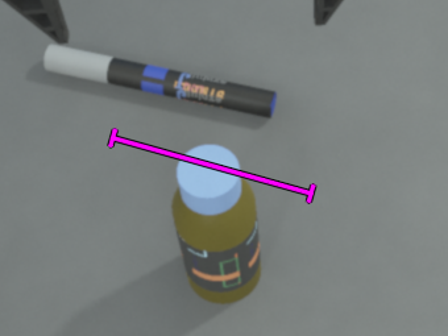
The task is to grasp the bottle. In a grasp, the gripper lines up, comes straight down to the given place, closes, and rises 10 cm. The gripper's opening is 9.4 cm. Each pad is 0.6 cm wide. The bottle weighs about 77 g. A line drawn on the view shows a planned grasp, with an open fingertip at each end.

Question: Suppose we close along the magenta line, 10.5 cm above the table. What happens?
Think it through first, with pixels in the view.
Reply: Open fingertips: (112, 137) and (311, 193)
Way in: clear.
Between the pads: nothing. They close 0.4 cm short of it.
Answer: The fingers miss it, and close on air.
